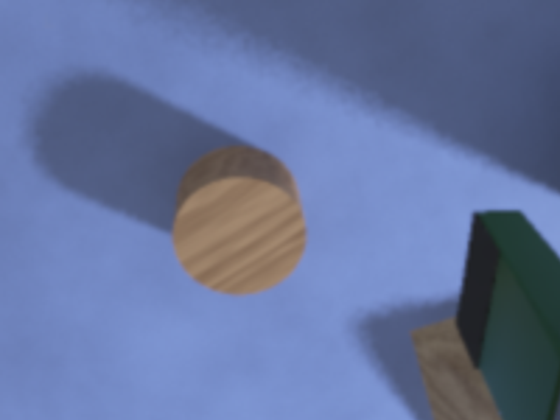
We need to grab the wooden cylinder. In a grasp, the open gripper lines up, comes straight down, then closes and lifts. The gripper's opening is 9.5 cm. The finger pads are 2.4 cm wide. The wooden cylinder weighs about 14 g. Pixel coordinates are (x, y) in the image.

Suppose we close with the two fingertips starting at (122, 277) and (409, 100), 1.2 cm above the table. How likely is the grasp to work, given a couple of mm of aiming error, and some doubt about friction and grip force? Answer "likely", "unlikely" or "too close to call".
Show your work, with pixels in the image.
Way in: clear.
The fingers overlap it by 1.1 cm from their tips.
Width at the pads: 3.5 cm
Once gripped, the pads press on it head-on.
Weight: about 14 g
Center of mass: (238, 219), 0.3 cm horizontally from the middle of where it's gripped
The pads can hold that.
Answer: likely
